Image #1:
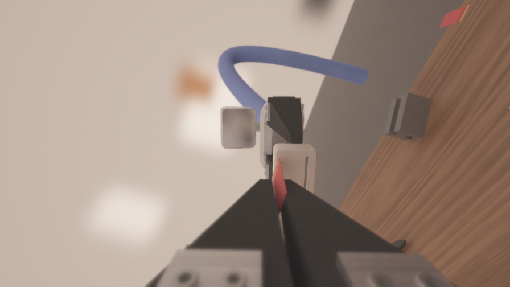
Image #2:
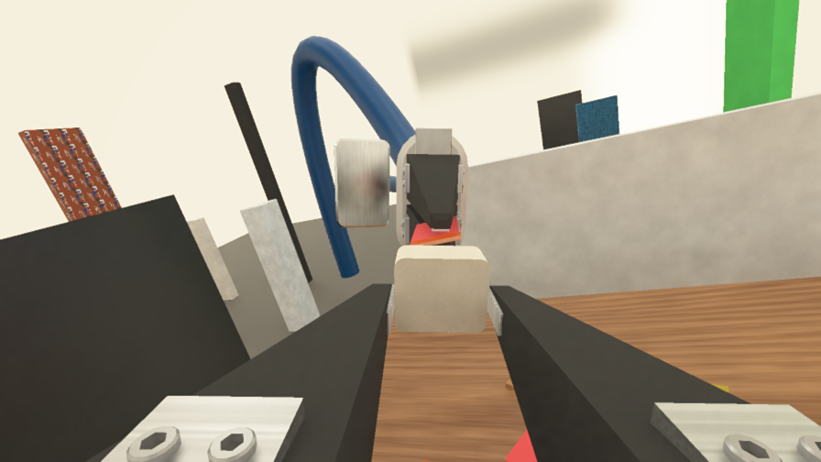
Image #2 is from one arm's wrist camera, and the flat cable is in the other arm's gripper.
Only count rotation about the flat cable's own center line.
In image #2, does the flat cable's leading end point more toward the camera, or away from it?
toward
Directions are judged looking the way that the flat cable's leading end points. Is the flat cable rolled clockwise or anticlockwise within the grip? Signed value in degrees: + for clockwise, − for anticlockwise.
14
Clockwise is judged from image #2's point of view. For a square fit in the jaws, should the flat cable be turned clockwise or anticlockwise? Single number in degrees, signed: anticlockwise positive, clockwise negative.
-14
